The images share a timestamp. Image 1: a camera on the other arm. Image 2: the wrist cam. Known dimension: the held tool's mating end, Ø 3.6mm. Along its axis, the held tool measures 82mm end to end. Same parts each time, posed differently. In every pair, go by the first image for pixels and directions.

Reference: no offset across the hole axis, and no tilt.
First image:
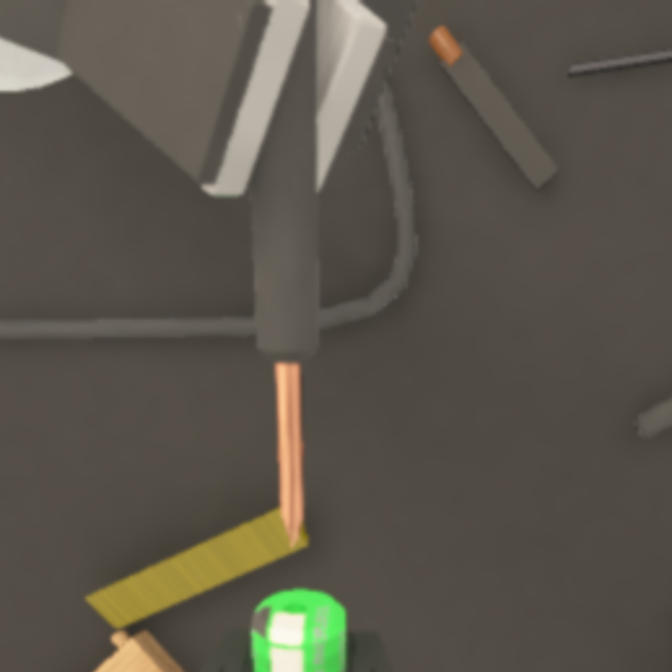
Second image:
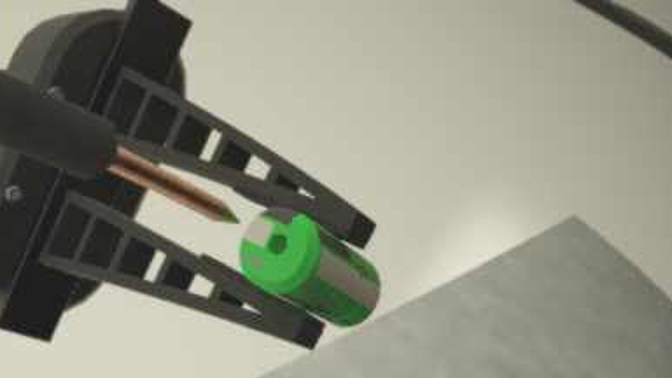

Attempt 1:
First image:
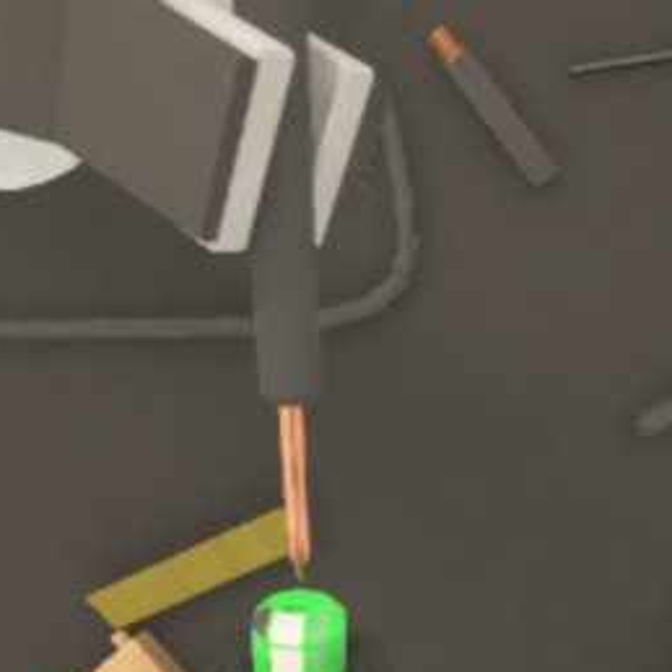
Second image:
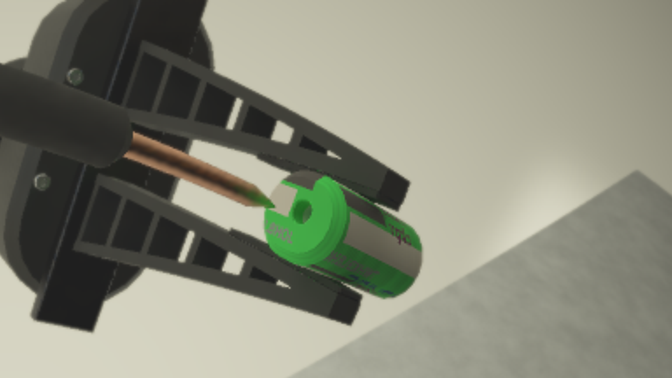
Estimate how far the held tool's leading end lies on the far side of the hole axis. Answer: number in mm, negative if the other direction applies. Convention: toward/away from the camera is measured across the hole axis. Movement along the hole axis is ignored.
-0.8

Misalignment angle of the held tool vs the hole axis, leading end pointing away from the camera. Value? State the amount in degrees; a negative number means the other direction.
1

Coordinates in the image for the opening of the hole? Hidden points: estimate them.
[295, 607]

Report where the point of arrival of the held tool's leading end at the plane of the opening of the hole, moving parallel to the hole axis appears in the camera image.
[301, 609]

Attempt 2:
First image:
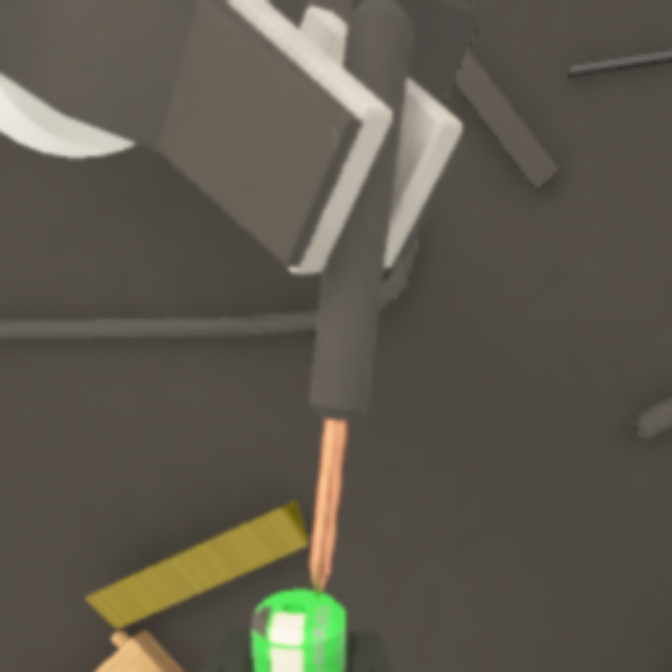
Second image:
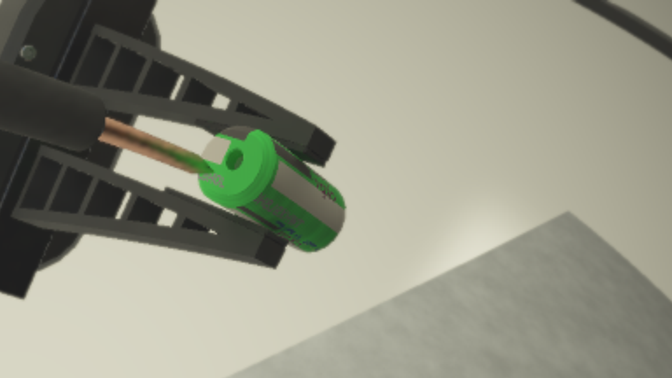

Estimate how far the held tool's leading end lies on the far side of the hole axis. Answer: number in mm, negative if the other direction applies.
-1.2

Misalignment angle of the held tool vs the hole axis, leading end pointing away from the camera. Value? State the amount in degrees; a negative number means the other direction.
-8

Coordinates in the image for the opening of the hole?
[295, 607]

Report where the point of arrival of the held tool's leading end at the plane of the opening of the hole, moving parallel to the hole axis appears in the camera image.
[317, 610]
